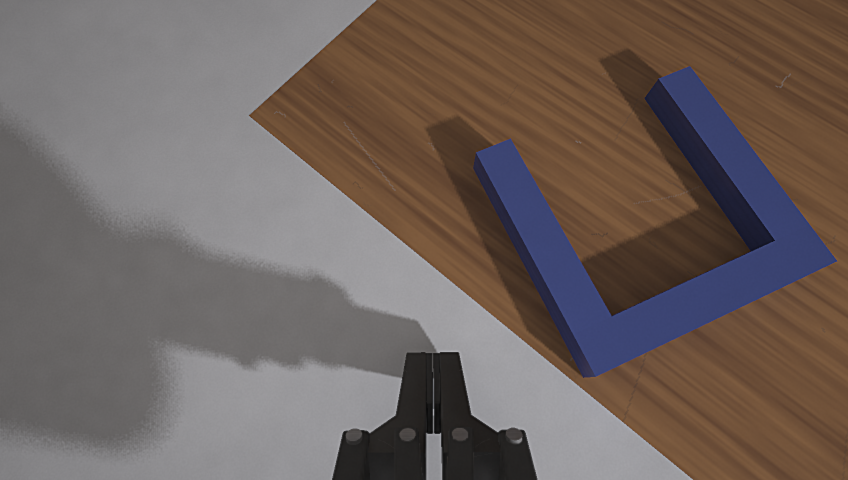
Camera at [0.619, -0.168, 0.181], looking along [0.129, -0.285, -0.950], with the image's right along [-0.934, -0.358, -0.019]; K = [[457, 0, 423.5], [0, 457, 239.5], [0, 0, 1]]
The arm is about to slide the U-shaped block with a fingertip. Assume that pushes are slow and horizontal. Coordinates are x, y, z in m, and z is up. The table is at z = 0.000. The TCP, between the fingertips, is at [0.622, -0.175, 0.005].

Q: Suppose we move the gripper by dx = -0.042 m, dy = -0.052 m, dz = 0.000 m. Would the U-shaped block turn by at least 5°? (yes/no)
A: no

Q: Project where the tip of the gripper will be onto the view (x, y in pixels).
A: [581, 279]

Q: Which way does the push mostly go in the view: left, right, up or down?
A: right

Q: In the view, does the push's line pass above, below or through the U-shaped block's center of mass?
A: Through it
